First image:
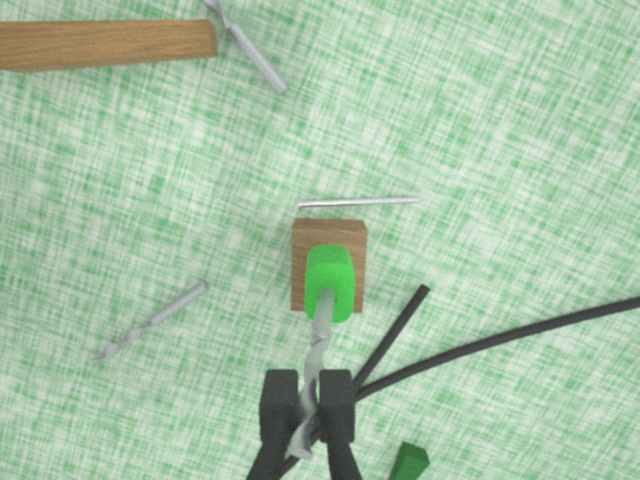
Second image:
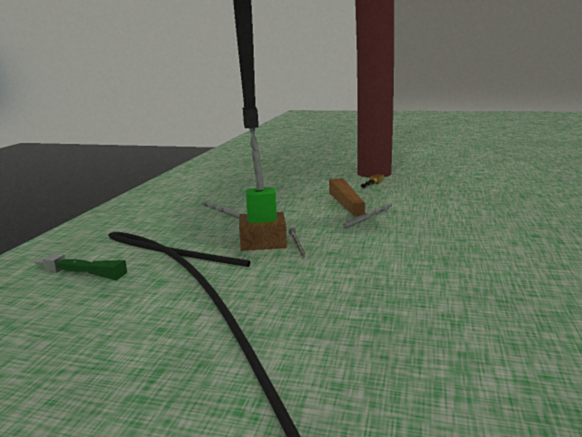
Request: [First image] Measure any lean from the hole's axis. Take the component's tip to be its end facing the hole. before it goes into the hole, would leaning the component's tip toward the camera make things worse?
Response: yes
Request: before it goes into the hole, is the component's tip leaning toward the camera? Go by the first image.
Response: yes
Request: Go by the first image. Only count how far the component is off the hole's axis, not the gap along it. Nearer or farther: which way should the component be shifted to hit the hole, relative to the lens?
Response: Farther
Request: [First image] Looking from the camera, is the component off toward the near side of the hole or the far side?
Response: Near side
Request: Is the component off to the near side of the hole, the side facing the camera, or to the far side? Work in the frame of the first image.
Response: near
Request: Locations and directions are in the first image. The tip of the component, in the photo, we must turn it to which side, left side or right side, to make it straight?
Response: left
